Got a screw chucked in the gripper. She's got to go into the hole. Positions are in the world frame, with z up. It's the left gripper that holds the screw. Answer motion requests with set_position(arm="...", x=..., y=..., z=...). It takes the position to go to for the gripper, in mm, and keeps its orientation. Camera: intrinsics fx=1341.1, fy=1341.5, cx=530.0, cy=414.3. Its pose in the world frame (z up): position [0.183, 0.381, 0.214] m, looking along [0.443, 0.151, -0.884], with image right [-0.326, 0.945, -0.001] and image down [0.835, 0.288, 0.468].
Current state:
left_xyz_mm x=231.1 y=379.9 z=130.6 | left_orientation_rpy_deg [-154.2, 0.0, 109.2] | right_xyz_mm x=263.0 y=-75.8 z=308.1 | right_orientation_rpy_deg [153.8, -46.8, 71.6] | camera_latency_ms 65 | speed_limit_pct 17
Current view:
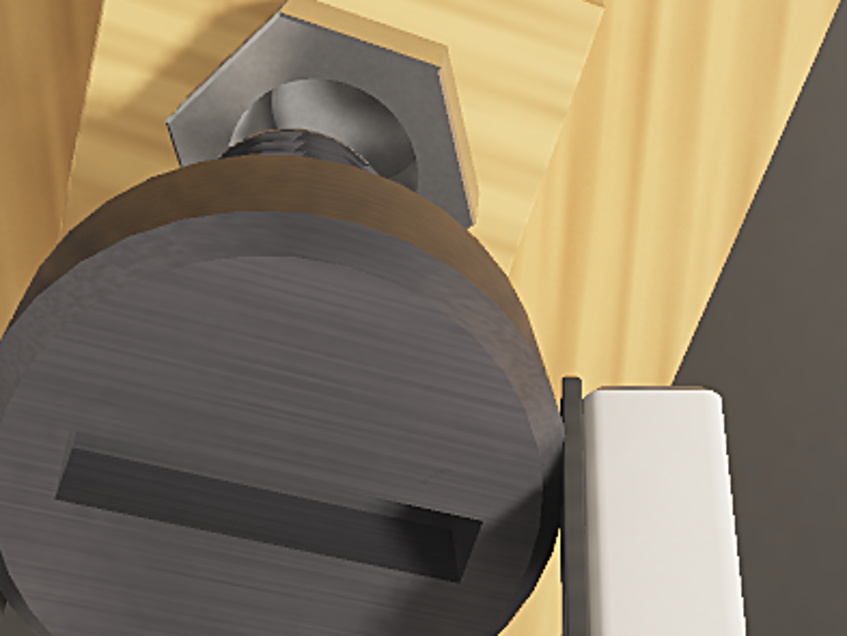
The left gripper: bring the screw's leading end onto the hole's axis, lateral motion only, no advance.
set_position(arm="left", x=232.4, y=380.4, z=130.6)

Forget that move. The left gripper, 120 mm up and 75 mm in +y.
set_position(arm="left", x=231.1, y=454.9, z=250.6)
